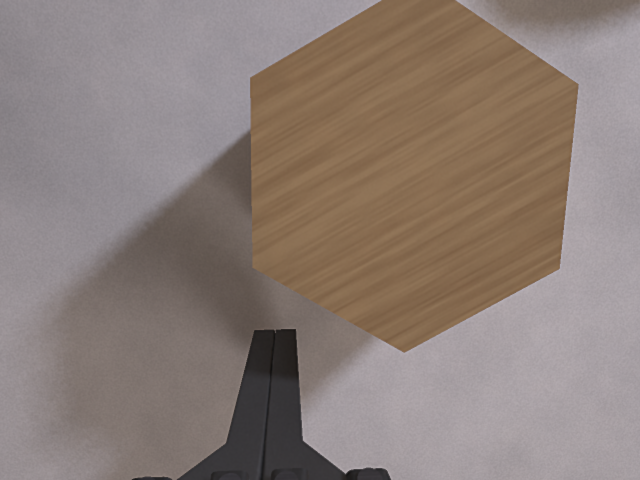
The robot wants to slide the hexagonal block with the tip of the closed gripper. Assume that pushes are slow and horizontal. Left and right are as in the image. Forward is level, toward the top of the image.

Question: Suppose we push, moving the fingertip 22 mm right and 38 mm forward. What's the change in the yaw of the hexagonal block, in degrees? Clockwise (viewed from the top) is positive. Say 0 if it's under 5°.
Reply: 0

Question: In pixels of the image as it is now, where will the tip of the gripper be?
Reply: (353, 226)

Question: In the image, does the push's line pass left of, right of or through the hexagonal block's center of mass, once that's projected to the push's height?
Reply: Through it

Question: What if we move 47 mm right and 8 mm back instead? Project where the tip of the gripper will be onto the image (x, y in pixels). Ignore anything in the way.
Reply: (432, 376)

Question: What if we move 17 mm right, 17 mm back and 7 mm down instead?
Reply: (332, 394)

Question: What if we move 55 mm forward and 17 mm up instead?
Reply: (267, 164)
